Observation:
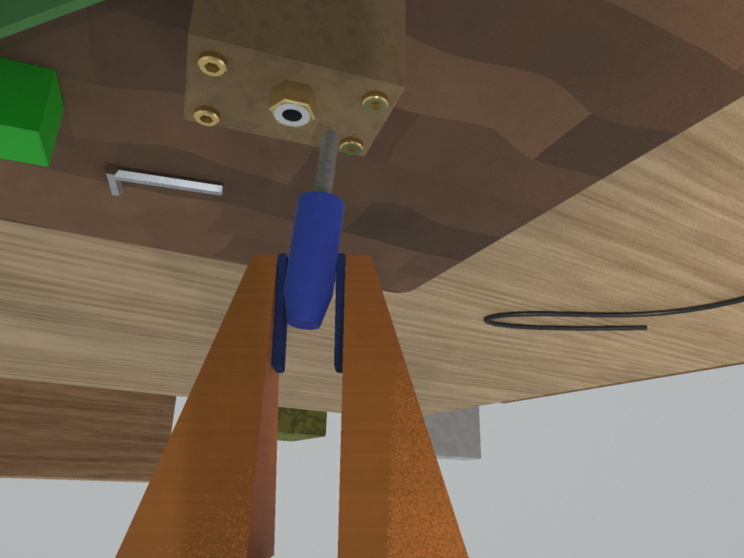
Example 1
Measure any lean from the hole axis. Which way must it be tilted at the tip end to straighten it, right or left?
left
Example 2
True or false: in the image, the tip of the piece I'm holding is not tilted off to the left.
True
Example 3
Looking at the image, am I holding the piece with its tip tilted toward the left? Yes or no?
No
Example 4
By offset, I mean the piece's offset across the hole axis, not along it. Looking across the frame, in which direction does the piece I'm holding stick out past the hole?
To the right.
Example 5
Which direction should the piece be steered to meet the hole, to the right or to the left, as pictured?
It should be steered to the left.
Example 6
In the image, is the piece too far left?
No
